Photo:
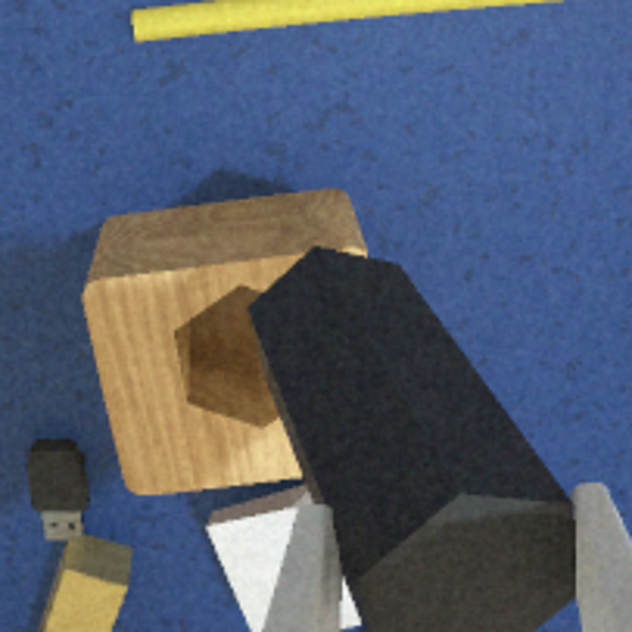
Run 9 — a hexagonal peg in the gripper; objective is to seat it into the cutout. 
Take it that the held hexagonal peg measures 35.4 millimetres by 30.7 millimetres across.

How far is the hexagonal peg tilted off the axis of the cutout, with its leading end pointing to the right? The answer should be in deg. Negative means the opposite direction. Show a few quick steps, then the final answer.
Leading end at (330, 321)
50 mm back along its center line: (408, 466)
If it were straight, that would be at (361, 463)
The difference has a component of 47.2 px to the right
At about 6.37 px/mm, that's 47.2 / 6.37 = 7.4 mm
Its back end leans asin(7.4 / 50) = 9° that way, so its leading end points to the left
Answer: -9
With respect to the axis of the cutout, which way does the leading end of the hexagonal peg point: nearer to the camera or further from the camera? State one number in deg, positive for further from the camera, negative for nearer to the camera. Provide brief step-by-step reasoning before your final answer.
Leading end at (330, 321)
50 mm back along its center line: (408, 466)
If it were straight, that would be at (361, 463)
The difference has a component of 12.5 px further from the camera
At about 5.17 px/mm, that's 12.5 / 5.17 = 2.4 mm
Its back end leans asin(2.4 / 50) = 3° that way, so its leading end points nearer to the camera
Answer: -3
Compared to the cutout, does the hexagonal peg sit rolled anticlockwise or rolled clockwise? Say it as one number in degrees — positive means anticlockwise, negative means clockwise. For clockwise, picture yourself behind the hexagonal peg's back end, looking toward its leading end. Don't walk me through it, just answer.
5
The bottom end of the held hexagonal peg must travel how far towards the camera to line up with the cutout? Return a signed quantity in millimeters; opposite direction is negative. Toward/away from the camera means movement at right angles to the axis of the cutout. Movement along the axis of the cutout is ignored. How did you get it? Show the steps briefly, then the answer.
Leading end at (330, 321), cutout at (251, 359)
Gap along the axis ≈ 34.2 mm
Pushed straight in, it lands at (315, 254)
Its miss has a component of 96.5 px nearer to the camera
Scale that way ≈ 3.88 px/mm
Offset = 96.5 / 3.88 = 24.9 mm
Answer: -24.9
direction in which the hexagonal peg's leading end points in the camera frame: [-0.27, -0.34, 0.90]
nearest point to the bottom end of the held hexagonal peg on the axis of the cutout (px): (256, 437)
